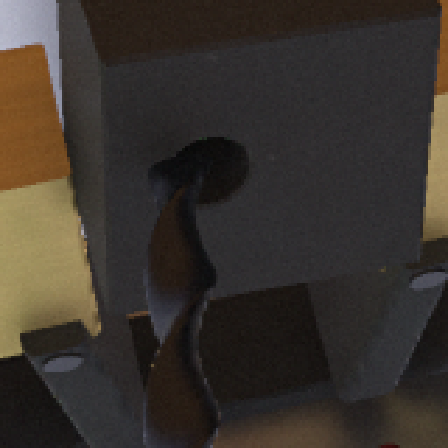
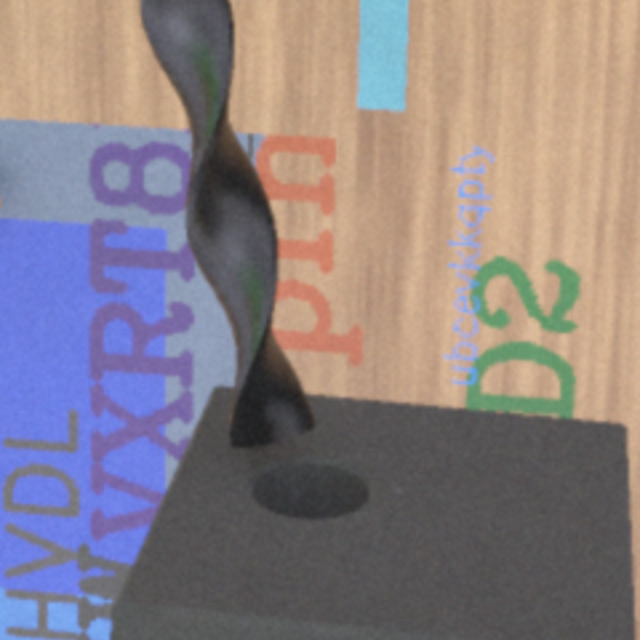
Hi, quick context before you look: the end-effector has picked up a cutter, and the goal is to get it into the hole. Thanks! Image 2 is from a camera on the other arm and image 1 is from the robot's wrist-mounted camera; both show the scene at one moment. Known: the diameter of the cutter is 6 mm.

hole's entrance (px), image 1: (208,173)
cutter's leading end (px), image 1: (180,167)
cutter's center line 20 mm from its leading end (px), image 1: (181,334)
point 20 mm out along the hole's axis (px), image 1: (269,333)
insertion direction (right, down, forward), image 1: [-0.24, -0.55, 0.80]
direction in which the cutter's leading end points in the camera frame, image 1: [-0.01, -0.55, 0.83]
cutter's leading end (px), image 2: (273,435)
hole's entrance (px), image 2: (310,487)
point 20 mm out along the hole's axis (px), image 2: (323,202)
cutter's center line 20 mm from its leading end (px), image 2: (216,156)
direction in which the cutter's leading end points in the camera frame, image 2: [0.18, 0.97, 0.17]
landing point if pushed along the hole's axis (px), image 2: (272,461)
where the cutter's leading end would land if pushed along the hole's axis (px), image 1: (175,152)

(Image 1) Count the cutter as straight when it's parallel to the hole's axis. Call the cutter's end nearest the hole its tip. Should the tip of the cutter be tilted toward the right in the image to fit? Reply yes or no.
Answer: no

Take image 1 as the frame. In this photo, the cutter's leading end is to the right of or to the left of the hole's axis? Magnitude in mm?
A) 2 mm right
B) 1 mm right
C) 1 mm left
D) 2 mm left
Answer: D

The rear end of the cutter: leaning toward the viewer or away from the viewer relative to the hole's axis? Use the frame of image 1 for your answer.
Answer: toward

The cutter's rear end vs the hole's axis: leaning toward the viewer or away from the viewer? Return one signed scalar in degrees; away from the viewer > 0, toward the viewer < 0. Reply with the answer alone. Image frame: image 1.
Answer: -4

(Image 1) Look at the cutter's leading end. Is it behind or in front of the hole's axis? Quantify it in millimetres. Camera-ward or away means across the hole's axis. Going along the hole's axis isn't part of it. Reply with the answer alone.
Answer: 4 mm in front

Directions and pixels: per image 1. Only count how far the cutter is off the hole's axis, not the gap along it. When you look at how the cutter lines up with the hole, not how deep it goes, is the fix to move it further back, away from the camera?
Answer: Yes

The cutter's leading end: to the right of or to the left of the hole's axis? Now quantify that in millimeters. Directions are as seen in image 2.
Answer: 3 mm left

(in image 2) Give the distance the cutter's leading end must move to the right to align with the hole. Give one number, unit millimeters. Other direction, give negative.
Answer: 3
